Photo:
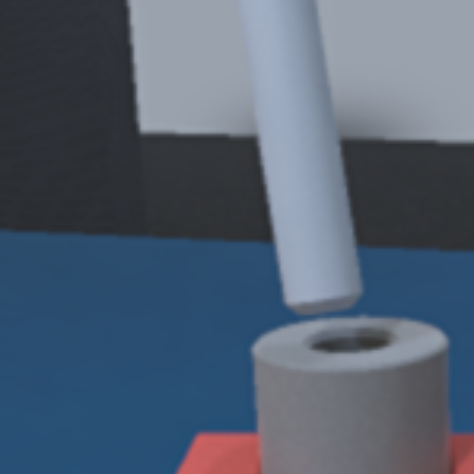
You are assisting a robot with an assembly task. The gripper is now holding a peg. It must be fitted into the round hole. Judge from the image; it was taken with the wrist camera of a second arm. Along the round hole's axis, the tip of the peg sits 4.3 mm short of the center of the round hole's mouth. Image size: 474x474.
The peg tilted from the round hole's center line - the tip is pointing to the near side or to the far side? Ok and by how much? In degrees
10 degrees to the near side
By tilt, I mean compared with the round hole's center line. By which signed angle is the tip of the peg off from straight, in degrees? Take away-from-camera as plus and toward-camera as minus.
-10°
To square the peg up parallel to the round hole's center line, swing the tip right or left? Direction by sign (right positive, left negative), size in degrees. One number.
-6
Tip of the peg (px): [326, 311]
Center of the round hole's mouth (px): [350, 339]
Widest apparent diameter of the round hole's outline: 82 px
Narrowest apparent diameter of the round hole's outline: 21 px
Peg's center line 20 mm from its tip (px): [297, 130]
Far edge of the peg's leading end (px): [327, 309]
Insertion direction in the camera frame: [0.04, 0.97, 0.24]
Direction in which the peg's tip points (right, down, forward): [0.15, 0.99, 0.07]
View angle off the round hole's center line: 75 degrees
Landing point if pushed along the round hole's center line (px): [328, 348]
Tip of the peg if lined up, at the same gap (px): [348, 303]
